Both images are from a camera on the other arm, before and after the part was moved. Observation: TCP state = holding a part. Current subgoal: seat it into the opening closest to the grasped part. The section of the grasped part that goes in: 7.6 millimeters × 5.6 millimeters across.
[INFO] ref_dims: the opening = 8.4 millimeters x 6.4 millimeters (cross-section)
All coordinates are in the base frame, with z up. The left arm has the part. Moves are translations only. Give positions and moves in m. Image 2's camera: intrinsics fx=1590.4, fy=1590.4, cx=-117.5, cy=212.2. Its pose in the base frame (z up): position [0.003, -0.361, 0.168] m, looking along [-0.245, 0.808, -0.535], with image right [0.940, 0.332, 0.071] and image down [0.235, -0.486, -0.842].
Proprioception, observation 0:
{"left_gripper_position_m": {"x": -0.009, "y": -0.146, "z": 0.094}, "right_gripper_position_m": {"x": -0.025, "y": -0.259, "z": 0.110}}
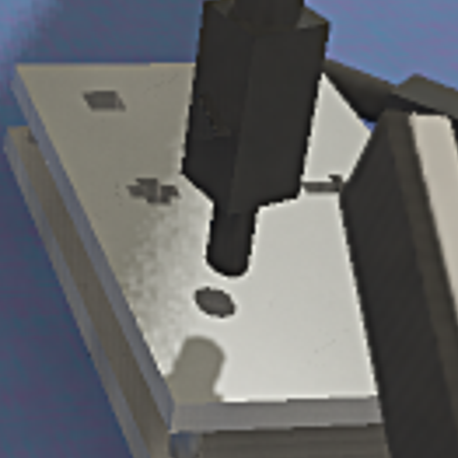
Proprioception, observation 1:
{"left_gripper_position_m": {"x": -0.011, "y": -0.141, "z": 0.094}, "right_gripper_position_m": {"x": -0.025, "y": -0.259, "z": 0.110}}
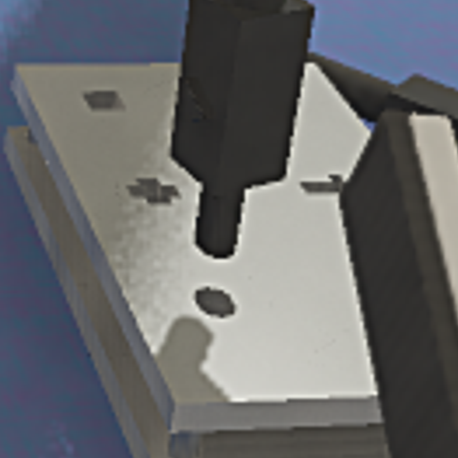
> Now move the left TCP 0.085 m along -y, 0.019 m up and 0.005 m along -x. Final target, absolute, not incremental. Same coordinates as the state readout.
{"x": -0.016, "y": -0.226, "z": 0.113}
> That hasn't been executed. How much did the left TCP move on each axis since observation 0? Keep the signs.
{"x": -0.002, "y": 0.005, "z": 0.000}
